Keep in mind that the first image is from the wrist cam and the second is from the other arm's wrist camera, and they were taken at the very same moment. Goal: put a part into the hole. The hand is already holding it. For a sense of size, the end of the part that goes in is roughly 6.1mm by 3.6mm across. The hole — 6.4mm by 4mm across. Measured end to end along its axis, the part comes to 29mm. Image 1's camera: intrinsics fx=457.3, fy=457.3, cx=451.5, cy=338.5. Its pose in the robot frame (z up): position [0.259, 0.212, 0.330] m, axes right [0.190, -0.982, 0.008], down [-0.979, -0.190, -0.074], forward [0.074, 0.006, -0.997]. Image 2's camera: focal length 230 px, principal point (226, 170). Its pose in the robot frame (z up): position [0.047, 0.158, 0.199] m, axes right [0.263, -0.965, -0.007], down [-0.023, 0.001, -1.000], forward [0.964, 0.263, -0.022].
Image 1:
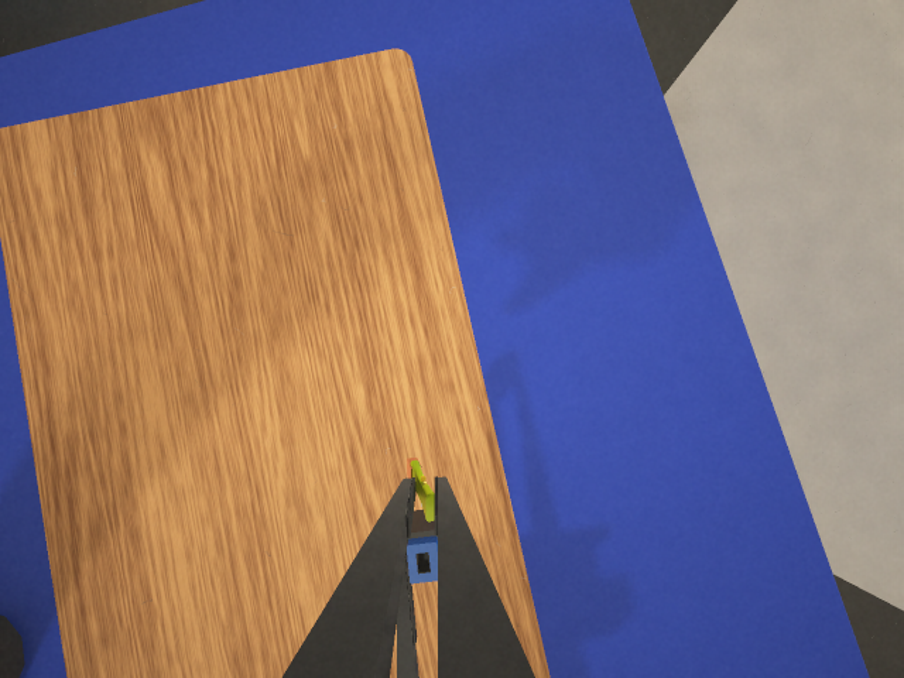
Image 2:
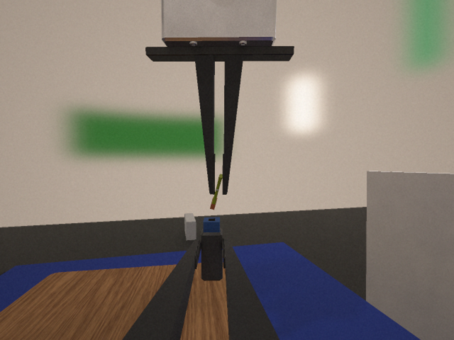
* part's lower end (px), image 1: (411, 465)
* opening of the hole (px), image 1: (423, 563)
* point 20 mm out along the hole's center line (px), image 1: (419, 589)
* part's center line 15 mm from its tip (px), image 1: (420, 485)
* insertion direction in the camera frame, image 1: [-0.01, 0.07, 1.00]
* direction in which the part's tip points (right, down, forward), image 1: [-0.29, -0.18, 0.94]
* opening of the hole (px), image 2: (211, 219)
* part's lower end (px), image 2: (212, 207)
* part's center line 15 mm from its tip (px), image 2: (216, 191)
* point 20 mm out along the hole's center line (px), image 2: (211, 189)
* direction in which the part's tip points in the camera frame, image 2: [-0.25, 0.92, 0.29]
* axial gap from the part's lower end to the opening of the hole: 1.4 mm
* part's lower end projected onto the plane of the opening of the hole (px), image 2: (212, 209)
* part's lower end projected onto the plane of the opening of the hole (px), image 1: (411, 464)
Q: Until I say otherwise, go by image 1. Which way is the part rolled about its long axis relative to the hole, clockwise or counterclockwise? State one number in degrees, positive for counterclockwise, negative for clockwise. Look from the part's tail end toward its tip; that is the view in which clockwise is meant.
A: -5
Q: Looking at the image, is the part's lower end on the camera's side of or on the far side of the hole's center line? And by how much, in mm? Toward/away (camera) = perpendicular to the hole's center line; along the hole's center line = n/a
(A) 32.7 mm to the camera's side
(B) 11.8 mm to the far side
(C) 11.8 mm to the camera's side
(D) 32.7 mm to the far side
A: A
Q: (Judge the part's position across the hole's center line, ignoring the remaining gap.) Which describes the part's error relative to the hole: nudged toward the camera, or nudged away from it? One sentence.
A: It's nudged toward the camera.
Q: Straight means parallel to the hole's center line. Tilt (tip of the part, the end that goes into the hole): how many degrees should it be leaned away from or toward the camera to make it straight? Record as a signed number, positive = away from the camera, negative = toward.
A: 11°
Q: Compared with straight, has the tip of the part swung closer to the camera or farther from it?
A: closer
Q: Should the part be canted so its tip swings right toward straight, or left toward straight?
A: Right
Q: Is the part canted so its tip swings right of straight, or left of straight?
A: Left
